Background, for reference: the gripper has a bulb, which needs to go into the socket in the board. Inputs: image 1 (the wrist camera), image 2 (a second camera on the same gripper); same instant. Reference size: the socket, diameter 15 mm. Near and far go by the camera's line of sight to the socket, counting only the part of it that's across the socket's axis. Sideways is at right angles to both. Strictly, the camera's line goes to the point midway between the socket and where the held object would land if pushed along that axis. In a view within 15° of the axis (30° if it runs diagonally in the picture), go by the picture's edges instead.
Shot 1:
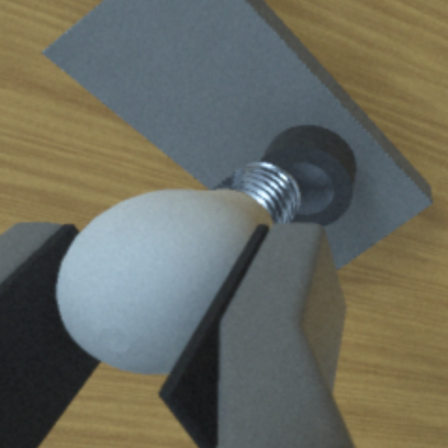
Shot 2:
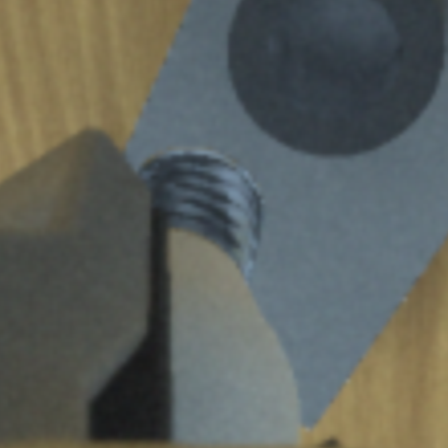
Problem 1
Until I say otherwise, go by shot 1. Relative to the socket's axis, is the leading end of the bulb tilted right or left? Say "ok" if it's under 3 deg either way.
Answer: right
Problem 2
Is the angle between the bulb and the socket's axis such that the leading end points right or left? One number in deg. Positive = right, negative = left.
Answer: +11.3
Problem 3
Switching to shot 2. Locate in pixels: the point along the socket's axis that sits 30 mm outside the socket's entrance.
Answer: (298, 156)
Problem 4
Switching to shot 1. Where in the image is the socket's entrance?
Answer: (303, 189)
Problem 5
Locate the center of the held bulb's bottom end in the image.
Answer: (267, 192)
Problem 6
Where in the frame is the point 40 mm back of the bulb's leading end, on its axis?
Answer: (132, 323)
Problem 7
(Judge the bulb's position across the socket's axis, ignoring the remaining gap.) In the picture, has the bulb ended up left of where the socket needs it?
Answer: Yes
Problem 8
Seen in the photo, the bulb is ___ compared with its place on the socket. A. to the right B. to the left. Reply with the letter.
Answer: B
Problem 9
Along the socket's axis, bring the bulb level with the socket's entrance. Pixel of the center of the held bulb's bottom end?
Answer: (290, 144)
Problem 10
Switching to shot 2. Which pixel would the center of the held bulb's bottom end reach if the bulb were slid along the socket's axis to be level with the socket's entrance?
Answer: (241, 112)
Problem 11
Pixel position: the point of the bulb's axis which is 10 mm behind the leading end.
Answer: (179, 264)
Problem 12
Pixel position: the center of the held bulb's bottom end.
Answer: (196, 201)
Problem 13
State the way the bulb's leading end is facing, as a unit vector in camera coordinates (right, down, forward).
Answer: [0.20, -0.69, 0.69]
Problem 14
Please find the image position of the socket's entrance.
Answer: (333, 55)
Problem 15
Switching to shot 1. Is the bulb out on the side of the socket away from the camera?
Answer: No
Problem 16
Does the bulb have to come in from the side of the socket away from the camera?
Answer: No
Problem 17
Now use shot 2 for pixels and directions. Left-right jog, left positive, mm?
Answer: -7.2 mm
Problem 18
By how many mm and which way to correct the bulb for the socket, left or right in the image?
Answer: 7.2 mm right
